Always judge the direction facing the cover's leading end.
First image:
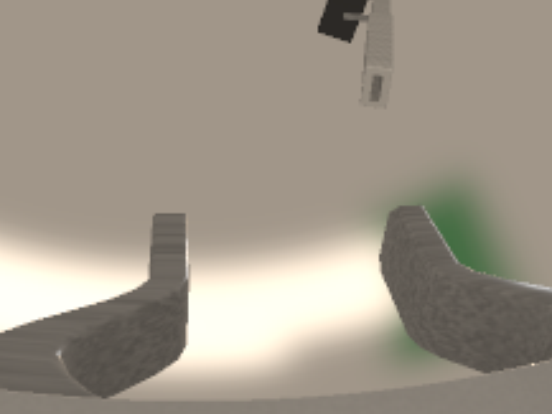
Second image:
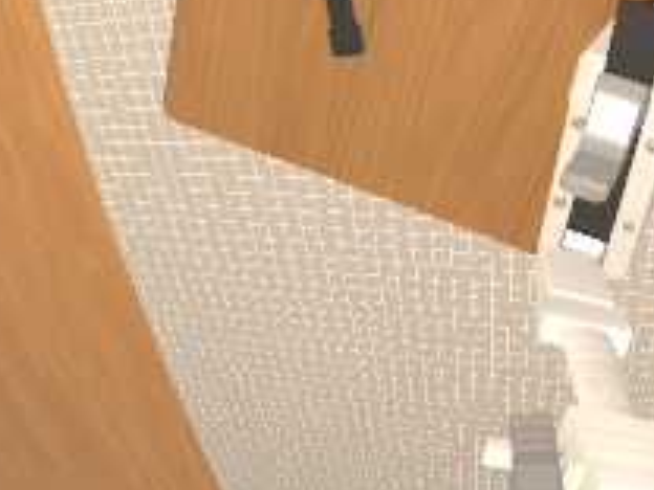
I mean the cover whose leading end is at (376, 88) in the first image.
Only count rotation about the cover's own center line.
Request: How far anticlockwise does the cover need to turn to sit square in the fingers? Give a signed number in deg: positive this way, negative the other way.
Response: -14
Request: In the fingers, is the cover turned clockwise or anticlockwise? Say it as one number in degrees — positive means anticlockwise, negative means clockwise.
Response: +14
